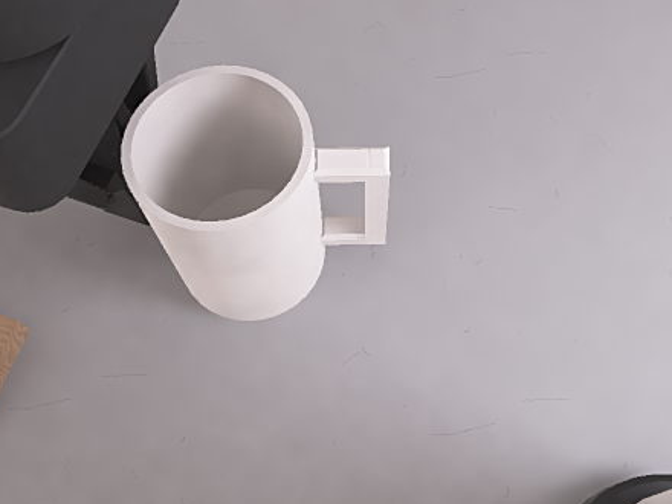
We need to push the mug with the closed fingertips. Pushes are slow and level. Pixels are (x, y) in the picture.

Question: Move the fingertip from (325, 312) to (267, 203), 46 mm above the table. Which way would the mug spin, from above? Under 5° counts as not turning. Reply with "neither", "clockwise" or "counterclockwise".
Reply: counterclockwise
